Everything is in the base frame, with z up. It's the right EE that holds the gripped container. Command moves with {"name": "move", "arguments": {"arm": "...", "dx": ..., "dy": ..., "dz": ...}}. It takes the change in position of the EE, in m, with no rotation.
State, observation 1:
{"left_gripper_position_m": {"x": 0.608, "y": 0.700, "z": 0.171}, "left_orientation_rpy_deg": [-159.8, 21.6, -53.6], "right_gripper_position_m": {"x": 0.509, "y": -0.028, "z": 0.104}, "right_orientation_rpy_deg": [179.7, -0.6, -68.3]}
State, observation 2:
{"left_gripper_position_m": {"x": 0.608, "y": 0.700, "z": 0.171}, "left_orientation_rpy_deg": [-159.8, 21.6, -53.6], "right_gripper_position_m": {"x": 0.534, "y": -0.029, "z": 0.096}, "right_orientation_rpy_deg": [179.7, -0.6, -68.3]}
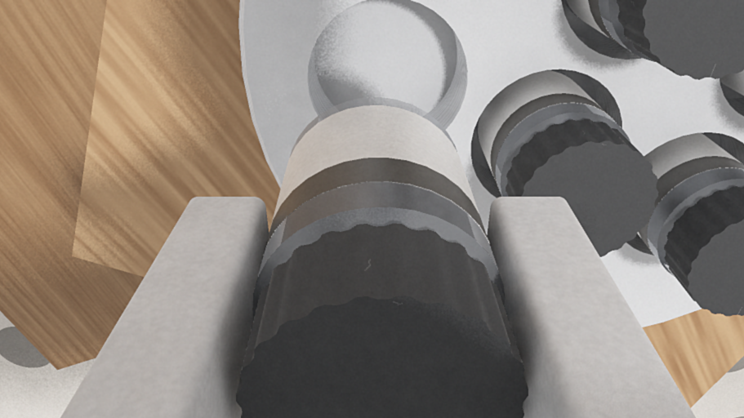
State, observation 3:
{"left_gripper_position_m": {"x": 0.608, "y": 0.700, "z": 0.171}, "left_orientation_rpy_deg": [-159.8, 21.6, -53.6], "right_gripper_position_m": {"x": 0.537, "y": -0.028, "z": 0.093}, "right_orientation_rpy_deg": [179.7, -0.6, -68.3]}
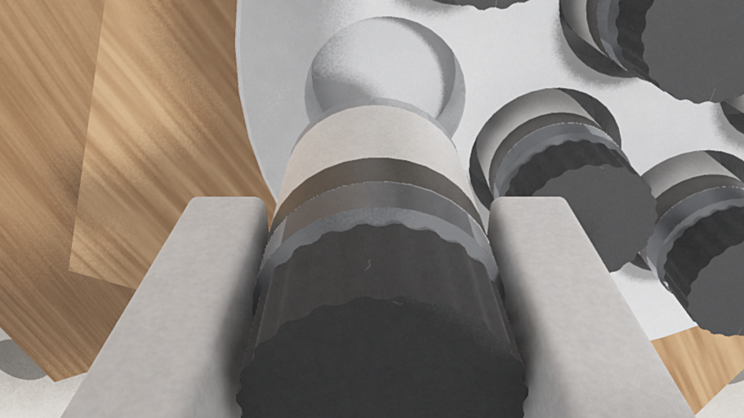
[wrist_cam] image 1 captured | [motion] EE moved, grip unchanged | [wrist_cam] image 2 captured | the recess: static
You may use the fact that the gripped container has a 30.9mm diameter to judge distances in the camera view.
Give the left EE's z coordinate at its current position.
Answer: 0.171
